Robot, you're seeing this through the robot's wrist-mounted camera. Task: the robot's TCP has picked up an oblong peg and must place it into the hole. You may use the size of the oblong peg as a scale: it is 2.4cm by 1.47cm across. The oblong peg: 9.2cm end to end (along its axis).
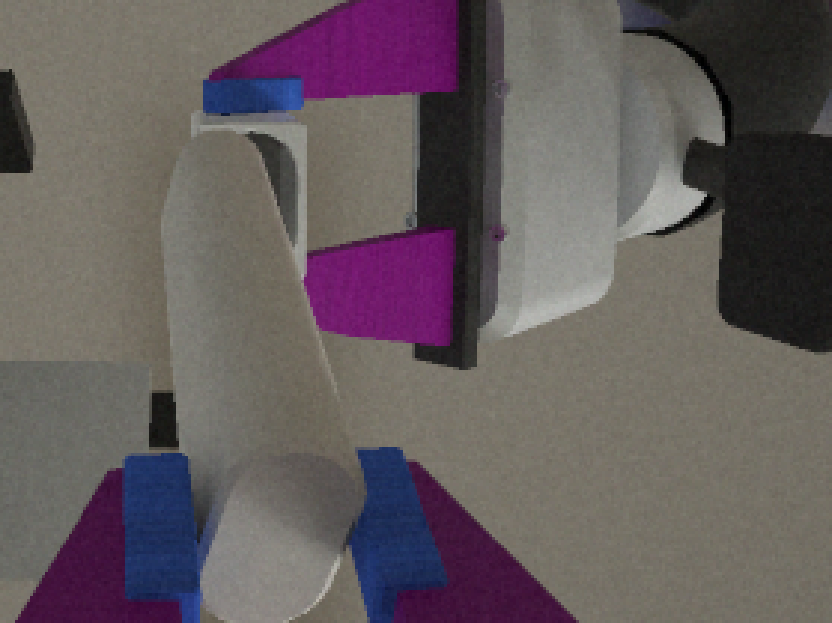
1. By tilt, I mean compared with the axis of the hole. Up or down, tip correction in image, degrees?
Down 14°
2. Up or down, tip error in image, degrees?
Up 14°
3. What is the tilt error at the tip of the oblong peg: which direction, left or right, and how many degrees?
Left, 2°
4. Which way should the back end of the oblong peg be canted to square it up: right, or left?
It should be canted left.
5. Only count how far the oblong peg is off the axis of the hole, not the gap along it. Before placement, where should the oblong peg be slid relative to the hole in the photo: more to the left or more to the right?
It should be slid more to the right.
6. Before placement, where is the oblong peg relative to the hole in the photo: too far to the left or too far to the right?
It's too far to the left.
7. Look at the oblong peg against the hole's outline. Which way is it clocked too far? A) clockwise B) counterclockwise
A
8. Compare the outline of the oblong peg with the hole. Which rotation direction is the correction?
Counterclockwise
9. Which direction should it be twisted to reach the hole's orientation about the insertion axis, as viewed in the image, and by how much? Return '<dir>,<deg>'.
counterclockwise,15
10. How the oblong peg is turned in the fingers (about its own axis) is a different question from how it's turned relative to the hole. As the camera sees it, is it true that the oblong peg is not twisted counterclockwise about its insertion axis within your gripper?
Yes
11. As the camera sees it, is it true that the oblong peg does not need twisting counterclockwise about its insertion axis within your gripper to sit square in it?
No
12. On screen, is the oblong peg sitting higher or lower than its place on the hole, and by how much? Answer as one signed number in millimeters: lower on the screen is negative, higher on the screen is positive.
+3 mm
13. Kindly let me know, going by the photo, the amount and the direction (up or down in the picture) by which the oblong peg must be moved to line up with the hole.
Down, 3 mm
